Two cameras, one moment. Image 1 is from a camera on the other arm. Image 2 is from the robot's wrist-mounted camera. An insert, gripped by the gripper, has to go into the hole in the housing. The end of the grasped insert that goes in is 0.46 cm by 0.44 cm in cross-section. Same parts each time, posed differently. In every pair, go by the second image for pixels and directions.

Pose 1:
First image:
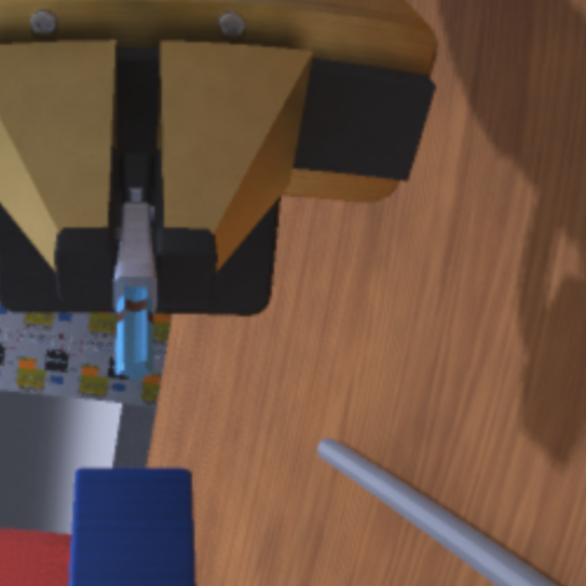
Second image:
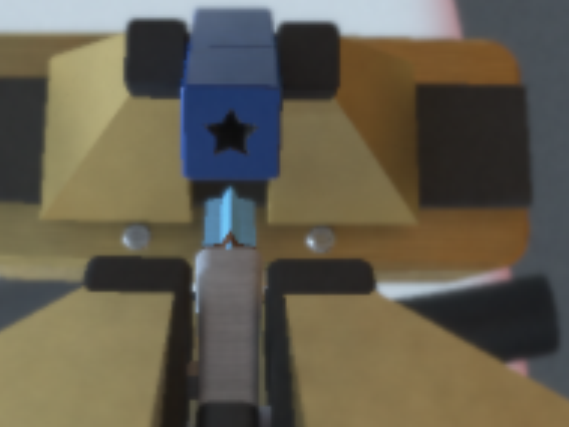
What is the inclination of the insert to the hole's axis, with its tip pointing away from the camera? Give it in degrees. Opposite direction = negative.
0
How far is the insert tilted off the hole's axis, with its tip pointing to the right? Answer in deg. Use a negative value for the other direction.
0
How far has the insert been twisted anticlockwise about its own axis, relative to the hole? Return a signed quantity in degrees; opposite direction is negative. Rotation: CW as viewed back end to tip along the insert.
0
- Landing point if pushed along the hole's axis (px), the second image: (231, 134)
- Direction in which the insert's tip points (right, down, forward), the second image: [-0.02, -0.41, 0.91]

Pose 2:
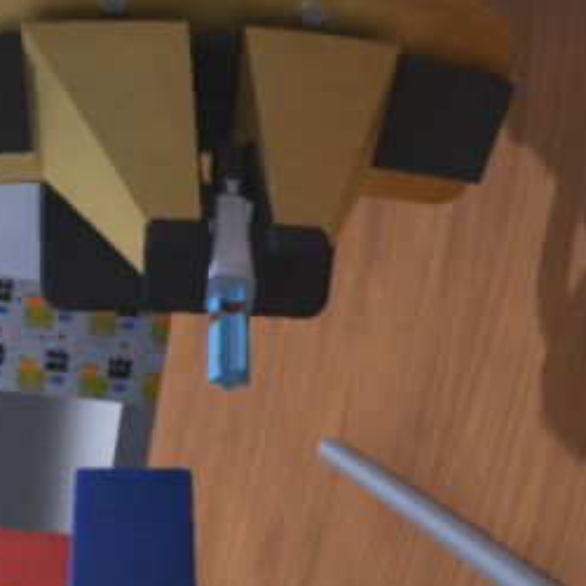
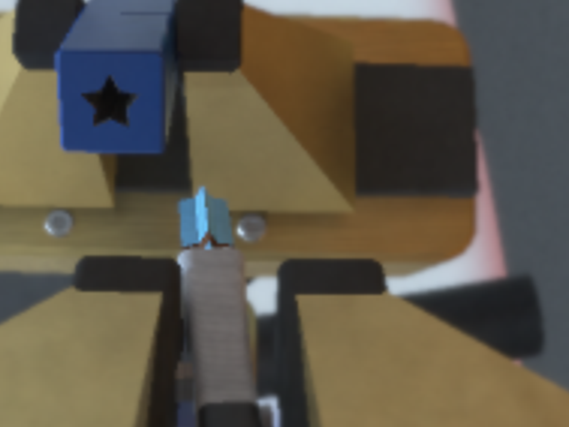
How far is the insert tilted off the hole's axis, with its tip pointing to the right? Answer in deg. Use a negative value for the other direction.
-5
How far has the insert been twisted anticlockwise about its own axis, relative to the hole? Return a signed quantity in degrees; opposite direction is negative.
0
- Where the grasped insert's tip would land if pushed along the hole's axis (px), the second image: (206, 157)
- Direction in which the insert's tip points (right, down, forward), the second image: [-0.10, -0.41, 0.91]

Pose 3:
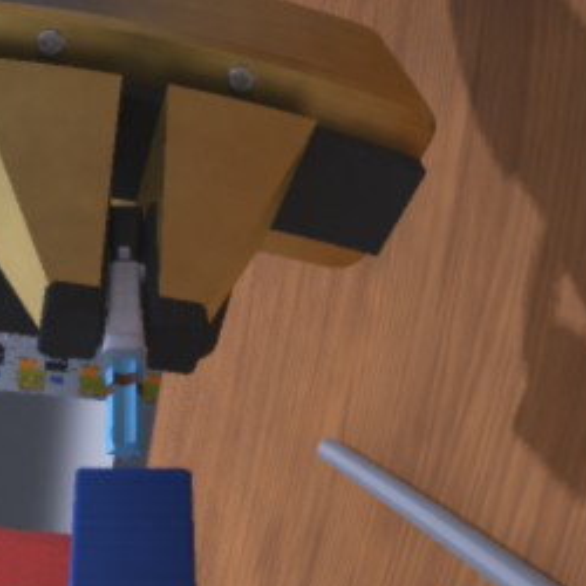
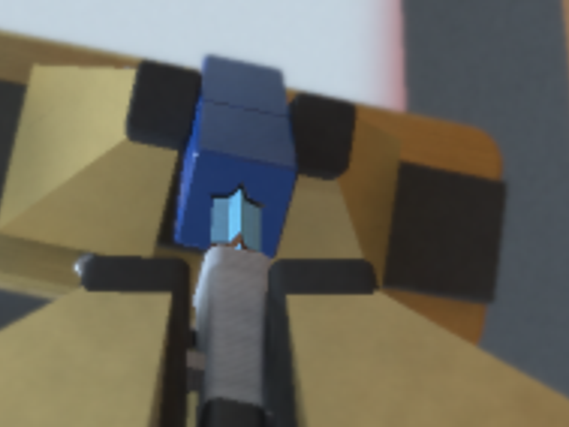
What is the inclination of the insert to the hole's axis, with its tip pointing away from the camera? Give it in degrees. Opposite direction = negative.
0
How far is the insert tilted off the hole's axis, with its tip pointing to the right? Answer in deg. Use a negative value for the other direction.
1
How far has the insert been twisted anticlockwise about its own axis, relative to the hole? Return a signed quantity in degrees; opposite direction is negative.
-1
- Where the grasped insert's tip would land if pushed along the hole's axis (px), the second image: (235, 168)
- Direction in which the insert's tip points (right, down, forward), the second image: [-0.01, -0.40, 0.92]

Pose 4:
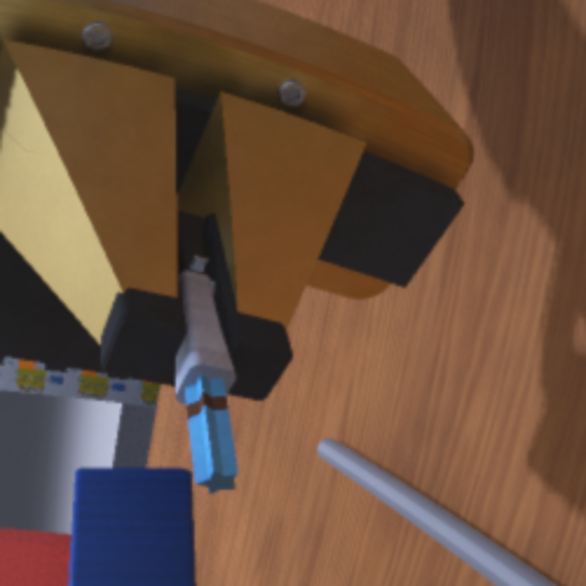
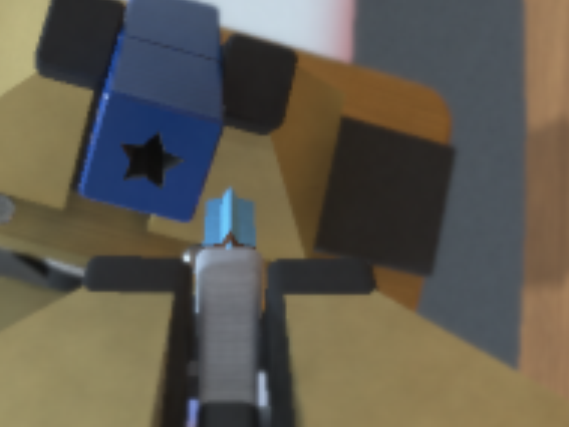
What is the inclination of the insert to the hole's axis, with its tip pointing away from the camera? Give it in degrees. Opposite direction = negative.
3
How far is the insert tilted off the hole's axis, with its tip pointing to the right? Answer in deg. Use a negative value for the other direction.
2
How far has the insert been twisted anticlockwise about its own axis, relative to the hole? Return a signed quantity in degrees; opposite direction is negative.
17
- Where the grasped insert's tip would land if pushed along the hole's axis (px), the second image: (230, 205)
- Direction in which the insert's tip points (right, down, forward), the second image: [-0.02, -0.41, 0.91]

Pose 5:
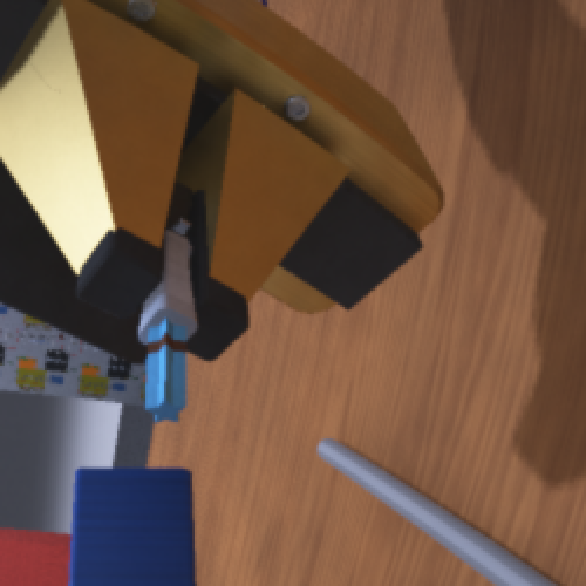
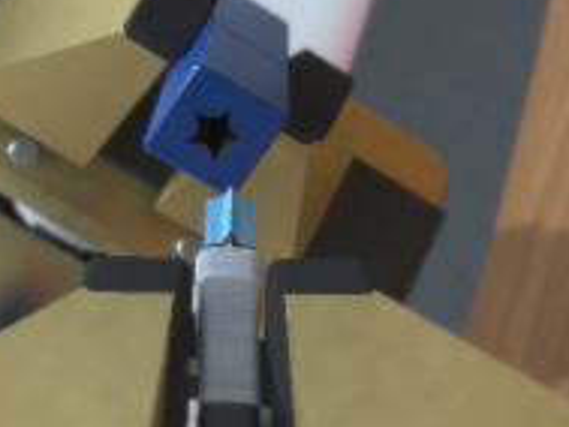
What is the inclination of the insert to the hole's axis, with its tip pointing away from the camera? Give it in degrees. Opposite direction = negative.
1
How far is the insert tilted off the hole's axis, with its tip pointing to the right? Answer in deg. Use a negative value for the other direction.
-3
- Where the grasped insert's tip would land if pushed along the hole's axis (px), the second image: (235, 160)
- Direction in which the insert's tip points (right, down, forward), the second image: [-0.02, -0.41, 0.91]
